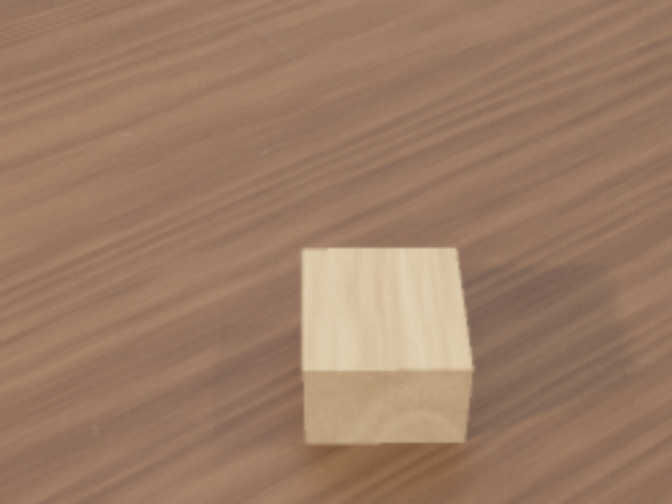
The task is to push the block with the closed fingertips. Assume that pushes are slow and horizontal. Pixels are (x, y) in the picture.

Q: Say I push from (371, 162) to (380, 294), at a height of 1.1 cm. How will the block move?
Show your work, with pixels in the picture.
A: In the picture, it goes mostly down.
The center of mass is at (382, 343). Projected to the push's height, it's at (382, 327).
The push's line passes through the center of mass.
Pushing down, through the center of mass, slides it with almost no turn.
Answer: It slides along with almost no turn.
